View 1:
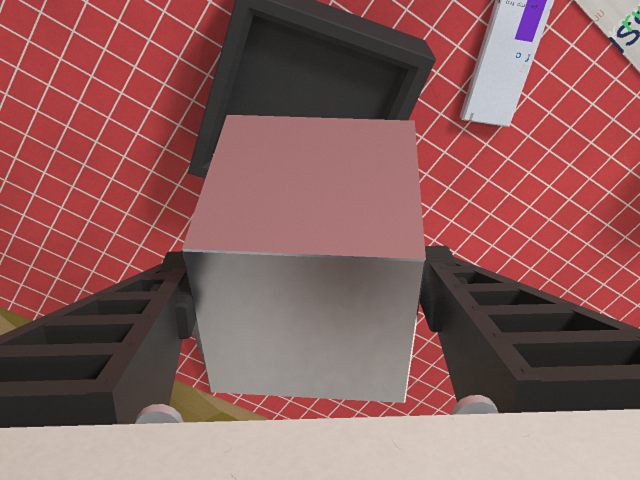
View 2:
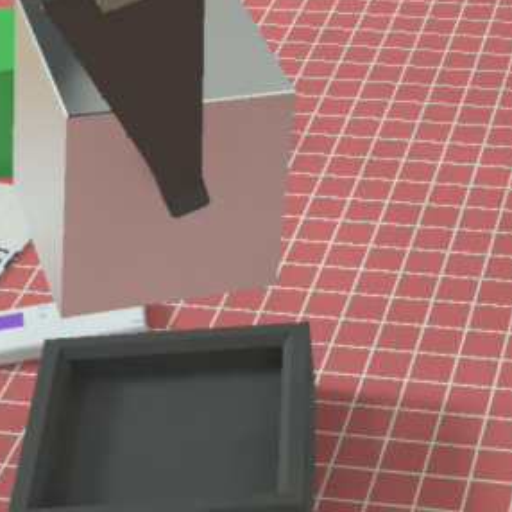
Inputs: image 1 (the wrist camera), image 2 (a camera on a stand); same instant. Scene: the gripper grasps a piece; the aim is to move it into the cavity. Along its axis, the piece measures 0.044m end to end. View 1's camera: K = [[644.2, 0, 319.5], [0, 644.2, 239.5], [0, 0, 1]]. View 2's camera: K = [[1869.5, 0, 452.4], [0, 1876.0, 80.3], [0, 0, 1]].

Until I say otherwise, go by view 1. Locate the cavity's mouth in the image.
(306, 119)
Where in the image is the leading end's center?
(320, 191)
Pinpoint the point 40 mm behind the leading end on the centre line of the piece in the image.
(306, 320)
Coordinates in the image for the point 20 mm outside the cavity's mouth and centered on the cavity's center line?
(307, 149)
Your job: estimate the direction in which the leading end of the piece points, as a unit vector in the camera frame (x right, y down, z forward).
[0.07, -0.66, 0.75]
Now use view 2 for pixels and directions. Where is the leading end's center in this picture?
(141, 236)
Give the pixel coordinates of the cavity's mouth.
(166, 415)
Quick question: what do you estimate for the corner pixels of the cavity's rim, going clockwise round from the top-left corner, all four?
(67, 352), (282, 338), (276, 485), (37, 501)
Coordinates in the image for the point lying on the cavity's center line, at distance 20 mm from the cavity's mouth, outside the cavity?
(154, 335)
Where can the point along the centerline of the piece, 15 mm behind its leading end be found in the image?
(145, 172)
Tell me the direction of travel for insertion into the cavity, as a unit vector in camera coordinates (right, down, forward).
[0.04, 0.87, 0.50]
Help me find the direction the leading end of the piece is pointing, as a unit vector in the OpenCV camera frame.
[-0.13, 0.84, 0.53]
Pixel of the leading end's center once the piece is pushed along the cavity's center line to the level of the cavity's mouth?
(167, 406)
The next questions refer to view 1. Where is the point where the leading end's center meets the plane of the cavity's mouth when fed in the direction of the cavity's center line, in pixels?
(315, 122)
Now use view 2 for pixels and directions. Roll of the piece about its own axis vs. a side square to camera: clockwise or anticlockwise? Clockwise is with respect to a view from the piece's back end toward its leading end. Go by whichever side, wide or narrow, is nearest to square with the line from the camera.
anticlockwise
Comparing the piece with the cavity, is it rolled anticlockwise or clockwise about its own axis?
anticlockwise
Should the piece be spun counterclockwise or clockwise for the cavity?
Clockwise
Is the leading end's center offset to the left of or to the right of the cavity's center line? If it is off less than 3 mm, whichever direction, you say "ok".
ok
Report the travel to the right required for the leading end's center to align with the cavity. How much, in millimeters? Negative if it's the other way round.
-0.4
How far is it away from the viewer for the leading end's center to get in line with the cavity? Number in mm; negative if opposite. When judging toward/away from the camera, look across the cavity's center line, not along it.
-2.7
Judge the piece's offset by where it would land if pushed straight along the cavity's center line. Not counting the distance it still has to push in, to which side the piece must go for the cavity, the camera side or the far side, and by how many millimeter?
To the camera side, 2.7 mm.
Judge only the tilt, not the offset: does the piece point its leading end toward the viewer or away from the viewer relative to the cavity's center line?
away
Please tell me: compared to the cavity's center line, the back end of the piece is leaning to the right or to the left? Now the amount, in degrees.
right, 9 degrees
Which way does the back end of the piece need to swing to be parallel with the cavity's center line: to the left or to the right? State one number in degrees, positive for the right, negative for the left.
-9
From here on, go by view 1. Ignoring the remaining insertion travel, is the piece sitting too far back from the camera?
Yes.
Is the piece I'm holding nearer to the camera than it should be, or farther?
It's farther than it should be.
